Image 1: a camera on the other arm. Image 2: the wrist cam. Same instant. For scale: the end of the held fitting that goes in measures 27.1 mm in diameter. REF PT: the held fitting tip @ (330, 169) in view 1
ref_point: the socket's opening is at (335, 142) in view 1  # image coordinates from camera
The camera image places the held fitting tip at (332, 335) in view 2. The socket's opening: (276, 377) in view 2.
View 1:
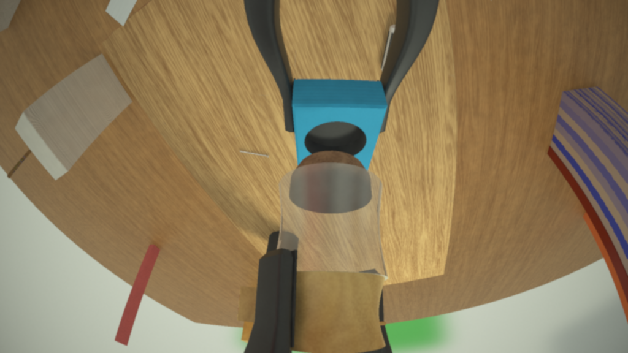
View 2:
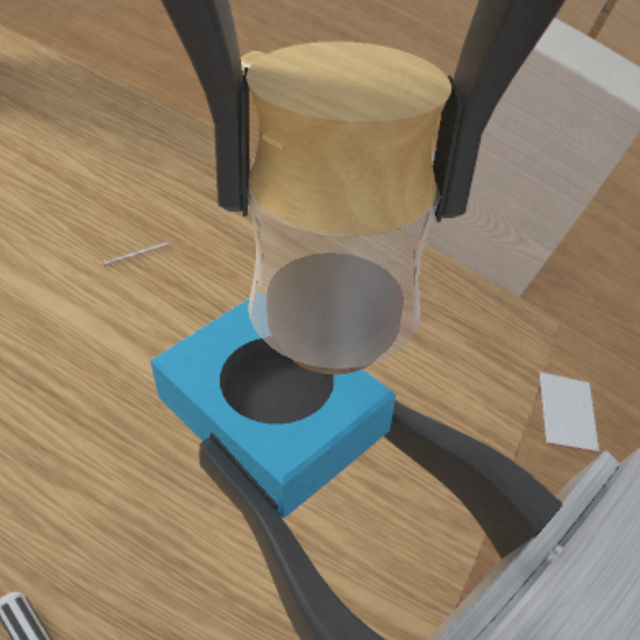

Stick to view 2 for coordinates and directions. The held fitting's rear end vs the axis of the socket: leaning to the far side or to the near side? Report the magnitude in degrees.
3° to the far side

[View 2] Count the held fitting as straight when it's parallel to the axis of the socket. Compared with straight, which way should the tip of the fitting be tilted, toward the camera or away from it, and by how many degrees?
Away from the camera, 3°

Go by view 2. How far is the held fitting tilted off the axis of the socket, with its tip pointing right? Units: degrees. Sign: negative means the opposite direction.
-1

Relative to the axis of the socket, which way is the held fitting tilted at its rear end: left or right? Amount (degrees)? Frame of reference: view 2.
1° right

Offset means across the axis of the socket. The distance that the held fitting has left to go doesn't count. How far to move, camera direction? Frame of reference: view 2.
7.3 mm away from the camera.
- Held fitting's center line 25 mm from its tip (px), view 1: (329, 239)
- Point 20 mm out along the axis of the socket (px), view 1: (337, 182)
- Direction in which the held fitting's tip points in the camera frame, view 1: [0.04, -0.87, 0.49]
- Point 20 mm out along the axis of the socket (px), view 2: (275, 318)
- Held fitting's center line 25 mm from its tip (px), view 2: (339, 238)
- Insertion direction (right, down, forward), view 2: [-0.01, 0.70, 0.72]
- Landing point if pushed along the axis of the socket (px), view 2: (328, 402)
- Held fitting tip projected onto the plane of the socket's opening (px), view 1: (328, 121)

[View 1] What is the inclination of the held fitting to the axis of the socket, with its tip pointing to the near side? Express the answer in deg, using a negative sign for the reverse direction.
1

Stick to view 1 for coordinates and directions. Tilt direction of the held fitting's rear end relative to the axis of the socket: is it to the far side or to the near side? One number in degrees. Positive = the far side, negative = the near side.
1
